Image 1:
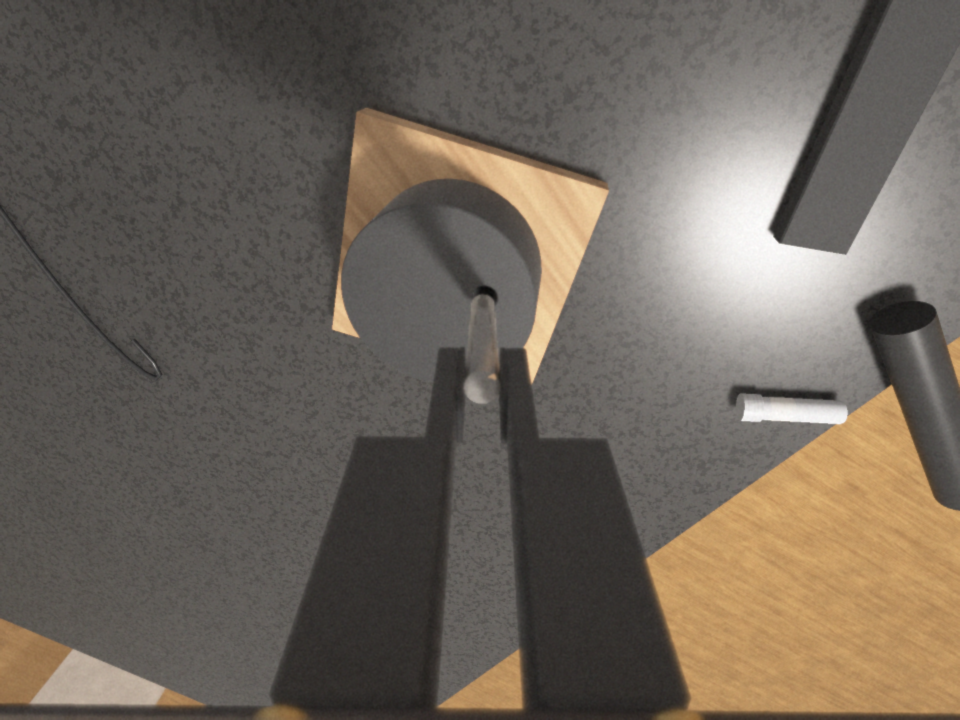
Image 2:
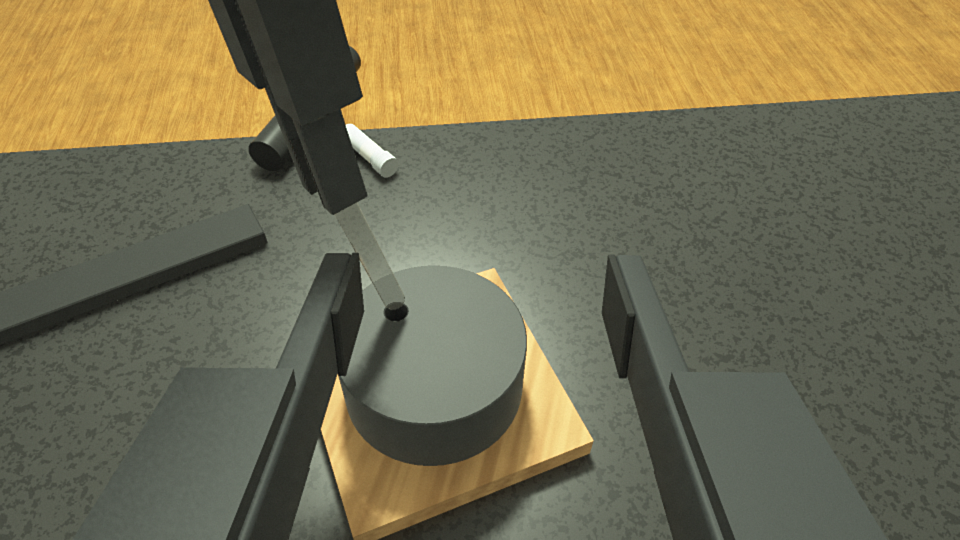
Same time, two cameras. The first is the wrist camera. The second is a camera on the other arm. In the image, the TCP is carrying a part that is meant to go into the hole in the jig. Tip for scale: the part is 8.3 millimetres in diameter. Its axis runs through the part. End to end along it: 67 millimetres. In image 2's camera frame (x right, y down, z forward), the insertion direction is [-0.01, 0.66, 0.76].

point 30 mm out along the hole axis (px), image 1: (470, 340)
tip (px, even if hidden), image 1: (482, 305)

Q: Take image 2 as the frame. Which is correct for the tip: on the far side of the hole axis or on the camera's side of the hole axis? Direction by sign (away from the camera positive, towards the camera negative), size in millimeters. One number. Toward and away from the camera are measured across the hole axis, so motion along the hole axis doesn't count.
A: +0.2
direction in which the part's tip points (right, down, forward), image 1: [0.01, -0.38, 0.93]
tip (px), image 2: (395, 301)
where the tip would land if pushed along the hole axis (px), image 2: (396, 311)
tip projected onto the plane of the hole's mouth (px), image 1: (485, 298)
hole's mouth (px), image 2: (396, 311)
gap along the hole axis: 5.8 mm

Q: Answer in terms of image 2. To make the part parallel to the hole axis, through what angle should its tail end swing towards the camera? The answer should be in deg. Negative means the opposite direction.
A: +3

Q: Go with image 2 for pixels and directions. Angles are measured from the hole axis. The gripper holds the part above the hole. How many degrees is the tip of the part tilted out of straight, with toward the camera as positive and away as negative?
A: +3°

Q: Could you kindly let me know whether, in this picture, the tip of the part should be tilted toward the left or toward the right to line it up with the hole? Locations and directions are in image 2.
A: The tip should be tilted toward the left.

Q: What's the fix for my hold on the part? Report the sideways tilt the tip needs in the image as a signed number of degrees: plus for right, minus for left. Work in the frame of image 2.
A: -14°
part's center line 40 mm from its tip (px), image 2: (356, 229)
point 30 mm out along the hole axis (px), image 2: (389, 259)
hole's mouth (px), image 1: (485, 297)
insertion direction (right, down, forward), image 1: [0.16, -0.54, 0.83]
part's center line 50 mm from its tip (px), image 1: (482, 360)
